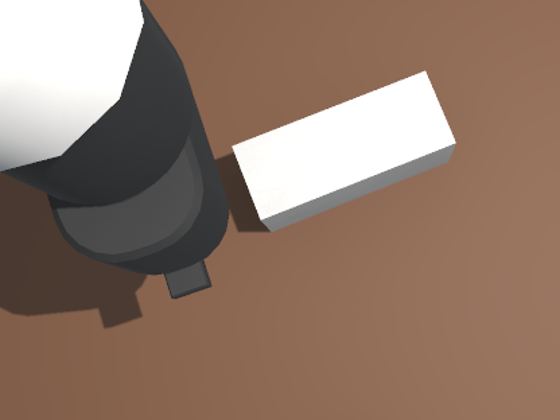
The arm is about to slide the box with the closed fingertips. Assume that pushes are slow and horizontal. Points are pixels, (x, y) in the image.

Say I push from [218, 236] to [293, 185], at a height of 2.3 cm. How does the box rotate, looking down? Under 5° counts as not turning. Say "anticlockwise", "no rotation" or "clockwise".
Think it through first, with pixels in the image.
In the image, it goes mostly right.
The center of mass is at [345, 154].
The push's line passes through the center of mass.
Pushing right, through the center of mass, slides it with almost no turn.
Answer: no rotation
